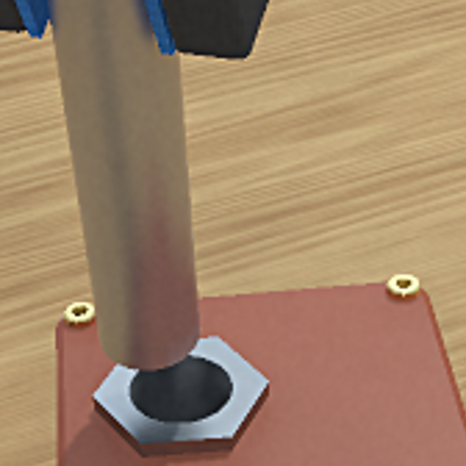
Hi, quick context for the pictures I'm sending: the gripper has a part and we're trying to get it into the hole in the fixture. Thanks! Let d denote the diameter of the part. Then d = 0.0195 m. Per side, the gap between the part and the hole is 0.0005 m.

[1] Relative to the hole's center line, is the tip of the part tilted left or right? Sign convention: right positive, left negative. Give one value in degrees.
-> 1.3
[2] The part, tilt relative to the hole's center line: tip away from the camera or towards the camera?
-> Away
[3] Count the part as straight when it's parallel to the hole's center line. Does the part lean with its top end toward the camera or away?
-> toward
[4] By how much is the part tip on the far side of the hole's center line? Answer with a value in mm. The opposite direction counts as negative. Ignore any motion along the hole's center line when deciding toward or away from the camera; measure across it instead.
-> 0
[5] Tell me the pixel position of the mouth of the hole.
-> (180, 388)
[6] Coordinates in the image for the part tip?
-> (149, 332)
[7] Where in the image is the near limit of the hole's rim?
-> (183, 423)
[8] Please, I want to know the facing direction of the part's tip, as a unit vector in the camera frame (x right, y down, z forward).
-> [0.11, 0.63, 0.77]
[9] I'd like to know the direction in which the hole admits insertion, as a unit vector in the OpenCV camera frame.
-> [0.09, 0.73, 0.68]
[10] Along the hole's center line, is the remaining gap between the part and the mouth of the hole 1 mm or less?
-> No
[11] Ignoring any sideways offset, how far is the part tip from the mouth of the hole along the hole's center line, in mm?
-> 14 mm
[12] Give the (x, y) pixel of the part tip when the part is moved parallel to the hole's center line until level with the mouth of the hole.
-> (154, 389)
